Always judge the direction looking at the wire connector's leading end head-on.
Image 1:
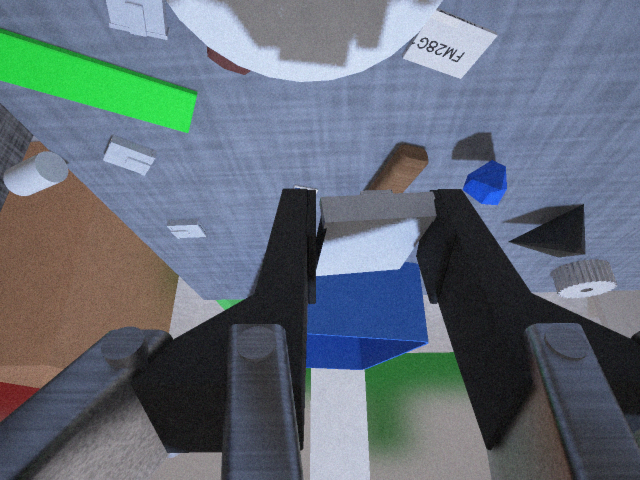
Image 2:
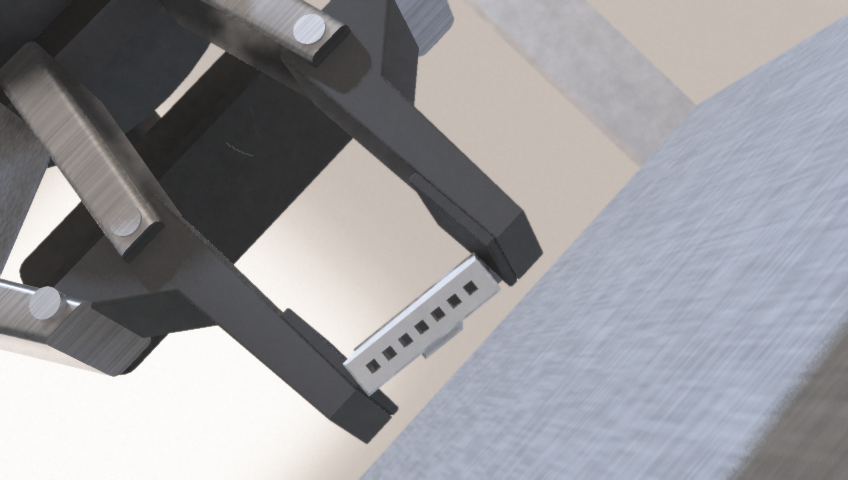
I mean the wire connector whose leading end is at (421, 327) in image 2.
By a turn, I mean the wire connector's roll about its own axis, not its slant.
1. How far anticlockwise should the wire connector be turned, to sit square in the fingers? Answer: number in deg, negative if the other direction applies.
8.1
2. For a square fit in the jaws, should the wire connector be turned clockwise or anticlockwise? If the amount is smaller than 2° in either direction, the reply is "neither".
Anticlockwise
